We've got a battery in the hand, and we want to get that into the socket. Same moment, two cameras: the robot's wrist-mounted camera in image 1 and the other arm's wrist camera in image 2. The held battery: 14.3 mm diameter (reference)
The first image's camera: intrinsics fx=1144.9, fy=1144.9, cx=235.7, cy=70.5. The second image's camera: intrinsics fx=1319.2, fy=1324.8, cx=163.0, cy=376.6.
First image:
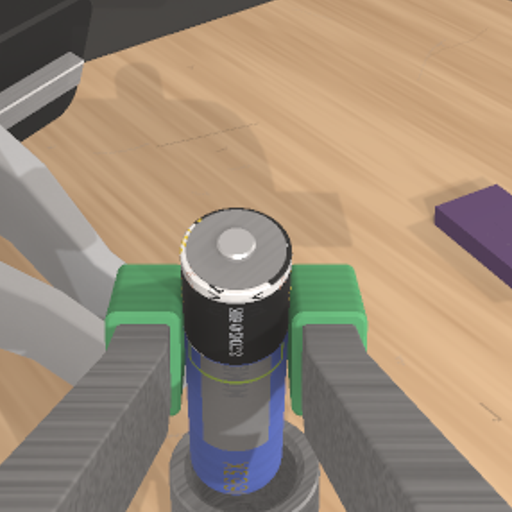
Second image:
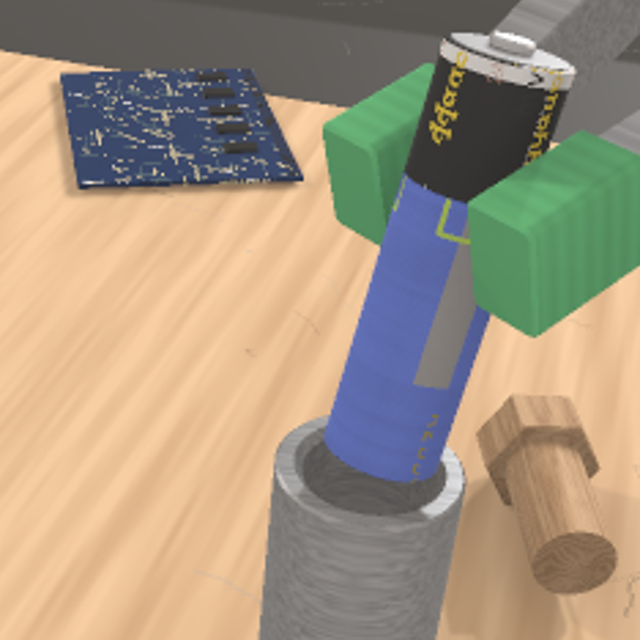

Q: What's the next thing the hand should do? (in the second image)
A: Swing the battery's top 9 degrees left and 10 degrees toward the camera, pivoting on its tip. Move the battery 1.0 mm left. Then push it straight in.
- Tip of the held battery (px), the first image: (236, 452)
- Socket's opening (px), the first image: (244, 465)
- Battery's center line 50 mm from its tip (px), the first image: (236, 248)
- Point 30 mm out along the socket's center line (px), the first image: (241, 317)
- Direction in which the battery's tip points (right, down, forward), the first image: [0.00, 0.74, 0.67]
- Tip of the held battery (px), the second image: (379, 453)
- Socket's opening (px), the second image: (369, 466)
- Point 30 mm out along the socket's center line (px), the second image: (399, 253)
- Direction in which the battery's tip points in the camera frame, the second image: [-0.21, 0.88, 0.43]
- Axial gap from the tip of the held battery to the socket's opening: 2.8 mm
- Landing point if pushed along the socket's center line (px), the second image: (377, 471)
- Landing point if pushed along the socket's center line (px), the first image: (236, 465)
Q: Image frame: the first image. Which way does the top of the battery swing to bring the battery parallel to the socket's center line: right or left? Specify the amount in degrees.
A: Left, 1 degree
